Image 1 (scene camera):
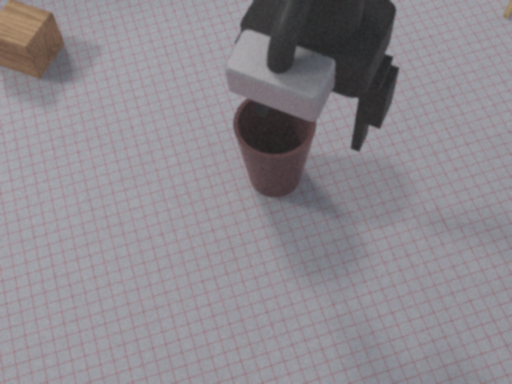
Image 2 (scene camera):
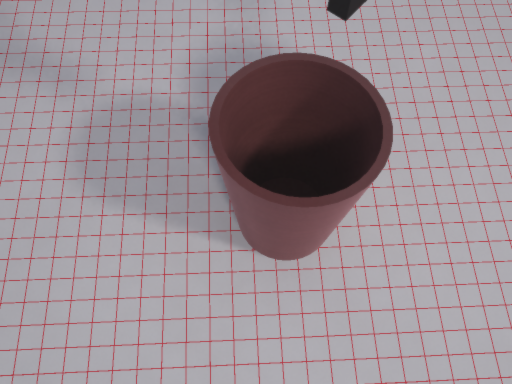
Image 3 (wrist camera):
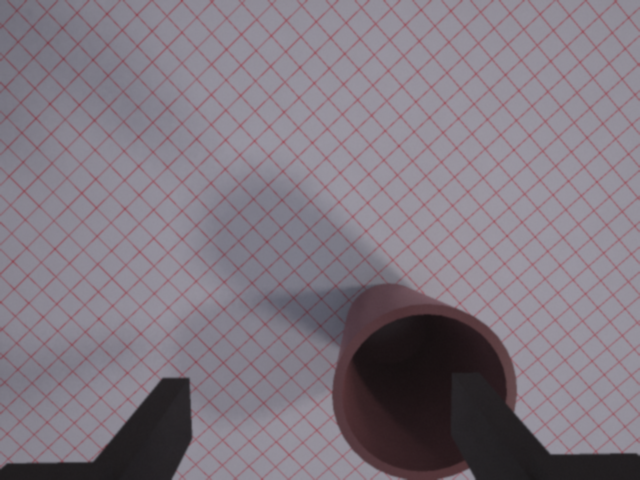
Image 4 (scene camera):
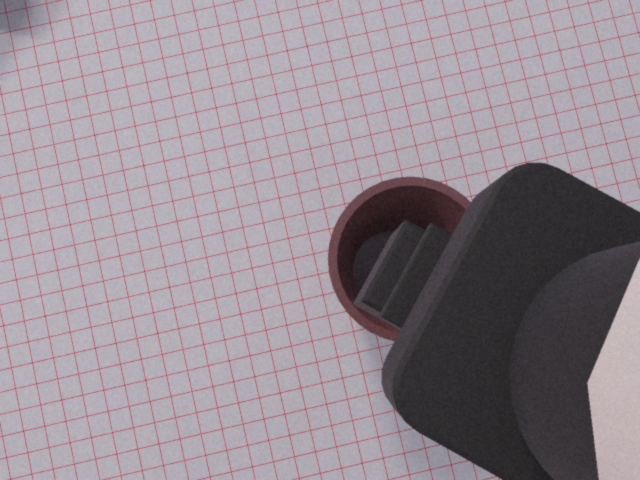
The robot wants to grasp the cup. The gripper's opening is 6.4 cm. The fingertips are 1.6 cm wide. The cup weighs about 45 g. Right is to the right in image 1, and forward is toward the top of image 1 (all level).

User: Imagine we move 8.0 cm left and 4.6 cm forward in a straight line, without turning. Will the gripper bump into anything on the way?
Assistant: No
